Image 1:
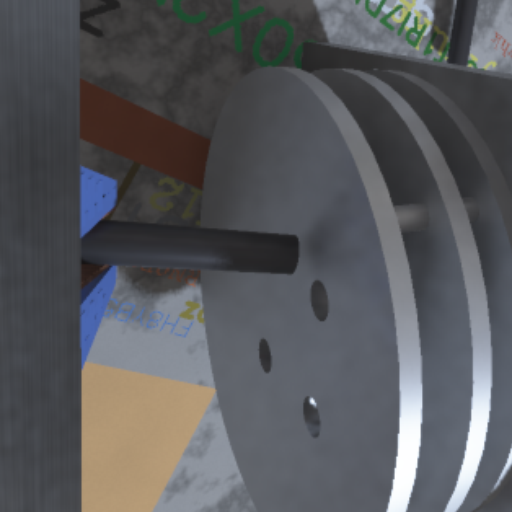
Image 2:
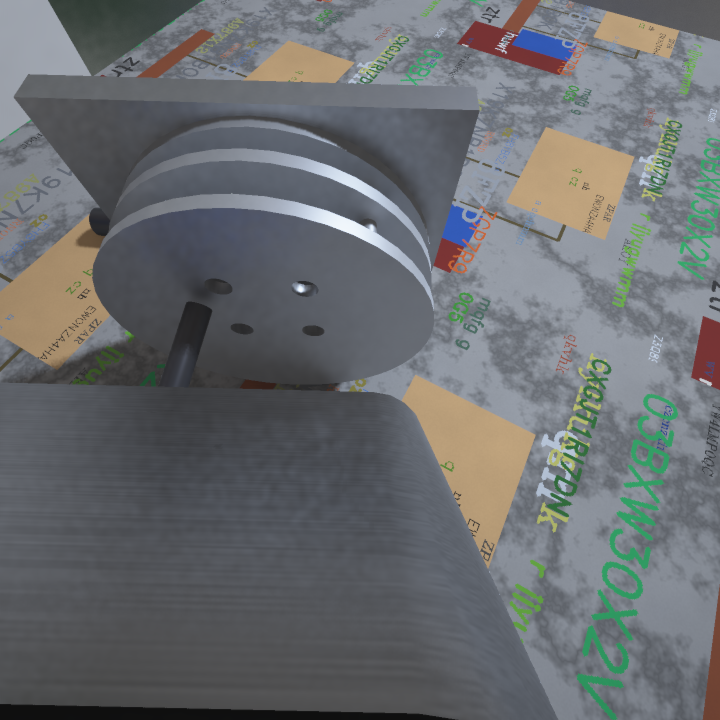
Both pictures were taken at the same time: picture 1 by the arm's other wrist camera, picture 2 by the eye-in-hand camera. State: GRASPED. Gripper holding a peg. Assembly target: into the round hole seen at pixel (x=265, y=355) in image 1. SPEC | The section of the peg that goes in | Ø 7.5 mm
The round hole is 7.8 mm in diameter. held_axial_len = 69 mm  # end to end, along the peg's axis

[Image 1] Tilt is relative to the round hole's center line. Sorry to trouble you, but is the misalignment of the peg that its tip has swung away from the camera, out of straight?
No
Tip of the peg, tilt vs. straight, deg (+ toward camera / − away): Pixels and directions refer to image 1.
3°
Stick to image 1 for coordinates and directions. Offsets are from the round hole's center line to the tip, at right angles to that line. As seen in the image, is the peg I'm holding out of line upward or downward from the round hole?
upward
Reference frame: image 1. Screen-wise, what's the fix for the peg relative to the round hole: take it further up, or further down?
Take it further down on the screen.
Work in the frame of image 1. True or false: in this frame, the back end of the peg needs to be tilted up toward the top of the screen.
False
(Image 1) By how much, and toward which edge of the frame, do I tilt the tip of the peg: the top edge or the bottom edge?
12° toward the top edge
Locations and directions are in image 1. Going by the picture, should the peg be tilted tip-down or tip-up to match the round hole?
tip-up
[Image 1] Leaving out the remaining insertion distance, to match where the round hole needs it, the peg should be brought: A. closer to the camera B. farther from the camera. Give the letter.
B
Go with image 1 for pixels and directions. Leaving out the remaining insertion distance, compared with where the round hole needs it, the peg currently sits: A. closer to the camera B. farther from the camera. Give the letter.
A
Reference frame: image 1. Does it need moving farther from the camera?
Yes.
